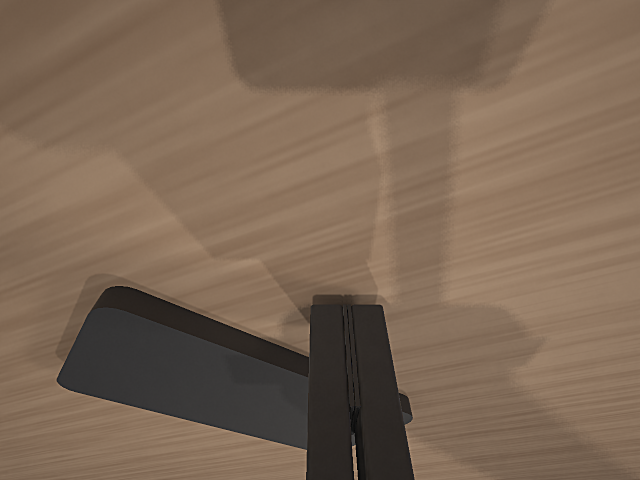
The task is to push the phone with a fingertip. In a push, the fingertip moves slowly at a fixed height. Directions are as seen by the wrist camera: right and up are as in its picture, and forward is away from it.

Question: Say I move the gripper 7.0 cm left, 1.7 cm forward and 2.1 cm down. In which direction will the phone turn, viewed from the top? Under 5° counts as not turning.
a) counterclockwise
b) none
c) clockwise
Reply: a
